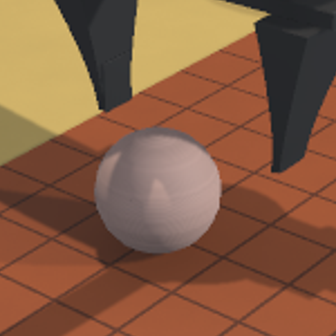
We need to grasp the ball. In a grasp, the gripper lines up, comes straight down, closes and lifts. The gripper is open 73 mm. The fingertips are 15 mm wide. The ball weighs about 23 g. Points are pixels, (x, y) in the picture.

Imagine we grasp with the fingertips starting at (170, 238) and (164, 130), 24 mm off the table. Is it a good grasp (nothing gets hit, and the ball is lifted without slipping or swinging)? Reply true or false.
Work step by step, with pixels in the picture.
Way in: clear.
The fingers overlap it by 18 mm from their tips.
Width at the pads: 40 mm
Once gripped, the pads press on it about 10° from head-on.
Weight: about 23 g
Center of mass: (157, 190), 3 mm horizontally from the middle of where it's gripped
The pads can hold that.
Answer: true
